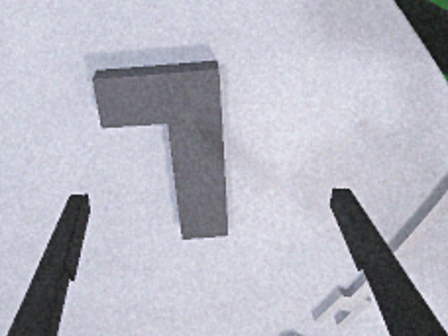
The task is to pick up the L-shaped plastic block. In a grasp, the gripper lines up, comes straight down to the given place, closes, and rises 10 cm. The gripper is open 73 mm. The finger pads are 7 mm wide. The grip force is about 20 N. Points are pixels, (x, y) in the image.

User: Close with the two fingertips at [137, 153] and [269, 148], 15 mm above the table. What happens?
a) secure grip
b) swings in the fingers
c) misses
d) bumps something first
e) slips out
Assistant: c
